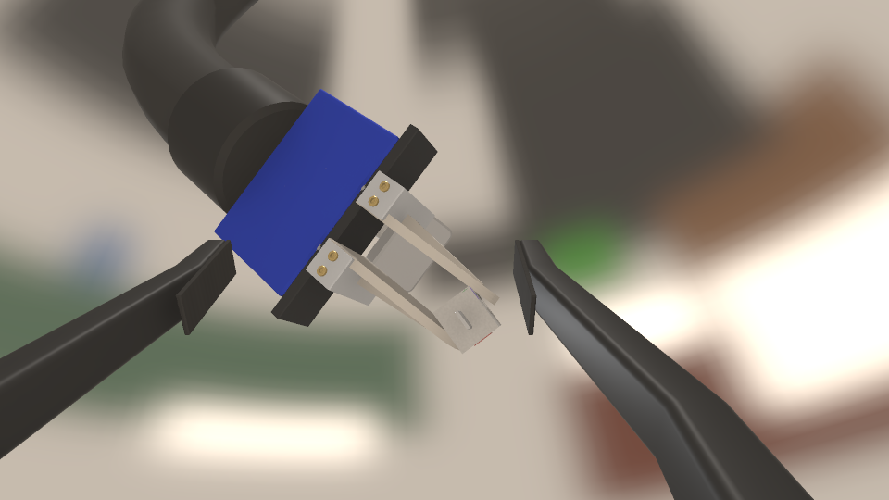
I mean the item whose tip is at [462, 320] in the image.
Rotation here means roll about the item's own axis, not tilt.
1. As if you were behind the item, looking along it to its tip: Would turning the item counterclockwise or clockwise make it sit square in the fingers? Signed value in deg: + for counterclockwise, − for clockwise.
-17
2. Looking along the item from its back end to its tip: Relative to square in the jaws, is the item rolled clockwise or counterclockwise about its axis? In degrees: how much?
17 degrees counterclockwise
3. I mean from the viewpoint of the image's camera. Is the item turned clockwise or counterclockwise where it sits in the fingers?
Clockwise
